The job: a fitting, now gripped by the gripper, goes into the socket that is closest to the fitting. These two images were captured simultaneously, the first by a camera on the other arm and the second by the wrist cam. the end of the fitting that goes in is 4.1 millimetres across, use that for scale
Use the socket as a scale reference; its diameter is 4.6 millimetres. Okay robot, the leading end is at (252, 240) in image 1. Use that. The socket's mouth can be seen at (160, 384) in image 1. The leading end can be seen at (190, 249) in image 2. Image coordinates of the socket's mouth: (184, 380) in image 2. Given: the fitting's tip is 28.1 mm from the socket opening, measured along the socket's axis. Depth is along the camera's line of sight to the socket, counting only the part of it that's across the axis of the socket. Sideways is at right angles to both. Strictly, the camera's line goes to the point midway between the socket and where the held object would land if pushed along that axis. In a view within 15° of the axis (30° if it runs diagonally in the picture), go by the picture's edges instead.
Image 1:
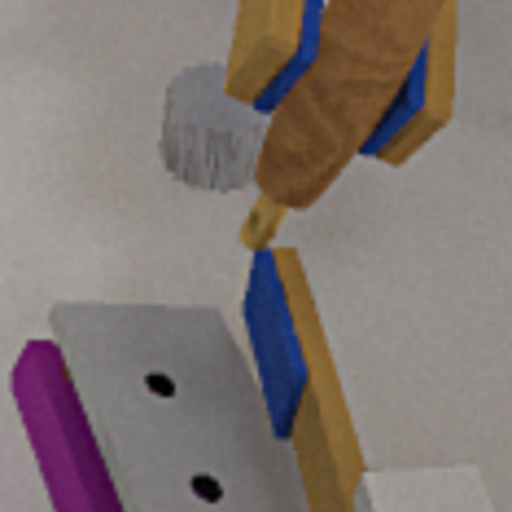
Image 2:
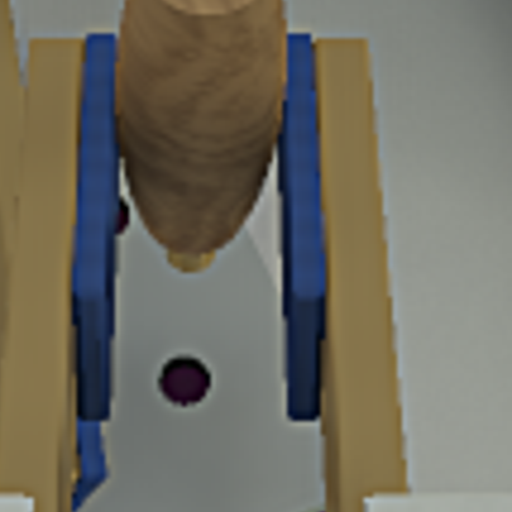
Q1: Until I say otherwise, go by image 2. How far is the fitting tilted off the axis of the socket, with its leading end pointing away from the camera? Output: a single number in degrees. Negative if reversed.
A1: -1

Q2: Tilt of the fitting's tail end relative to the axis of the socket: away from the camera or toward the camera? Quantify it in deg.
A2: Away, 1 deg

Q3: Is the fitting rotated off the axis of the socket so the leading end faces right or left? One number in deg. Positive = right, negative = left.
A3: -1

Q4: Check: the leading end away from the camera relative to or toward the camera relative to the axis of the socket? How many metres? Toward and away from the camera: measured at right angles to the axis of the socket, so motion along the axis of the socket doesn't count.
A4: Away, 0.0016 m

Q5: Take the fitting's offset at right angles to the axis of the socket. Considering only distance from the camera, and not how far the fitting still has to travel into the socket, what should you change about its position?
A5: Move it closer to the camera
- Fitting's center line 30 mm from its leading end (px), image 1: (367, 38)
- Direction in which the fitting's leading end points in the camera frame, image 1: [-0.29, 0.74, 0.61]
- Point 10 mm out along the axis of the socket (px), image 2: (183, 344)
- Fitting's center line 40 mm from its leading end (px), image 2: (204, 14)
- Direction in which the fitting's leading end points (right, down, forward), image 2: [-0.03, 0.48, 0.87]
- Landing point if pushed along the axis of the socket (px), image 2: (191, 363)
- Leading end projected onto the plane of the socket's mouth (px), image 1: (155, 391)

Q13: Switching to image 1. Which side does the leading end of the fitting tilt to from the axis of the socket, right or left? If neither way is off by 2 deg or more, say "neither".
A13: neither
